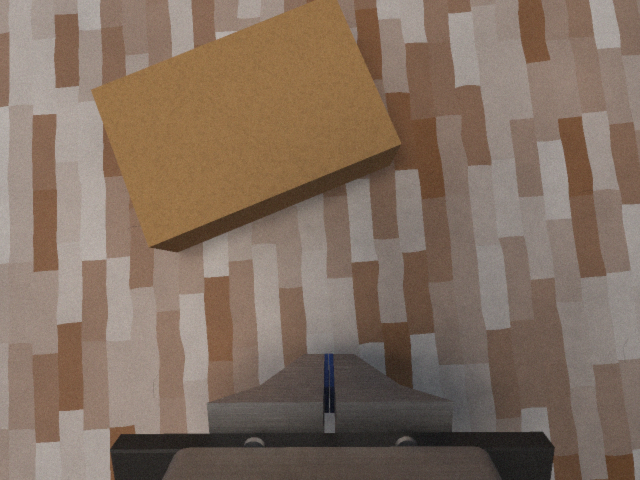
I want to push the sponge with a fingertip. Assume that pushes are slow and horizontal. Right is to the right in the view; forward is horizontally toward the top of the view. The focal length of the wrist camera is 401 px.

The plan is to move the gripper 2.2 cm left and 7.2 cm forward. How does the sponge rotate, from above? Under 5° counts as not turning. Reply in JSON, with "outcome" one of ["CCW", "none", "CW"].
{"outcome": "none"}
